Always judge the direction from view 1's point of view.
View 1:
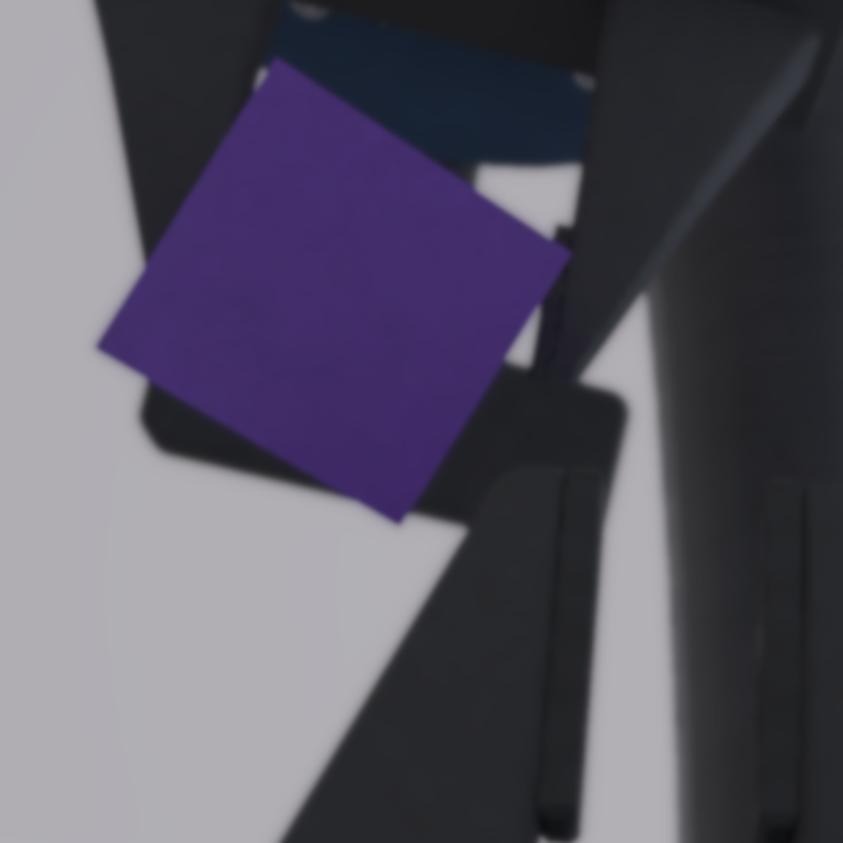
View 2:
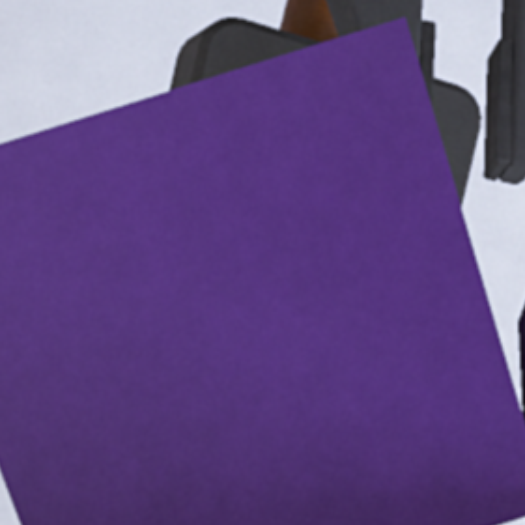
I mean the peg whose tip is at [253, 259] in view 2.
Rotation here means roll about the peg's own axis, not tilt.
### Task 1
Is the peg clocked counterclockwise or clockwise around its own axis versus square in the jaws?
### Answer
clockwise

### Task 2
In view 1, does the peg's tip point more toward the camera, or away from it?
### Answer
toward

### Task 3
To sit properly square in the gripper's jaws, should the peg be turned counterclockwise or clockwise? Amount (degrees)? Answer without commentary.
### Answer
counterclockwise, 21 deg
